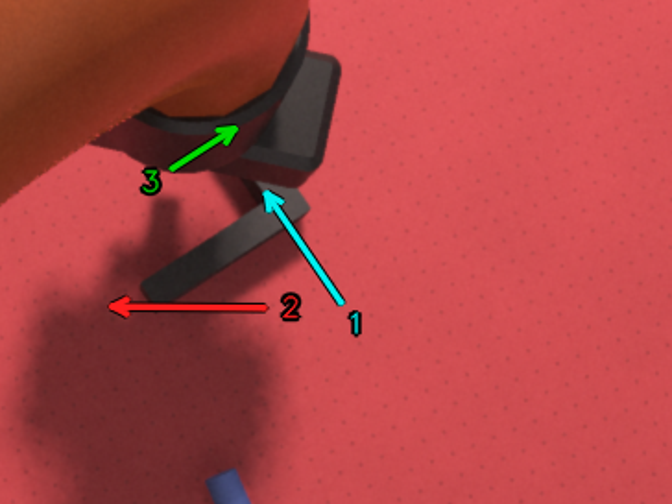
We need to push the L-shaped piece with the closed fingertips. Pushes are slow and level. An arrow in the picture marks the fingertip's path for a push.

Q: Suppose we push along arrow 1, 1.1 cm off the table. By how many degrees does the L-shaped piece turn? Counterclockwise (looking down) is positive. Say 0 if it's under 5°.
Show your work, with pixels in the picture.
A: The push goes from (341, 302) to (266, 193).
In the picture, it goes mostly up.
The center of mass is at (232, 215).
The push's line passes right of the center of mass.
Pushing up, right of the center of mass, turns it counterclockwise.
Answer: 27
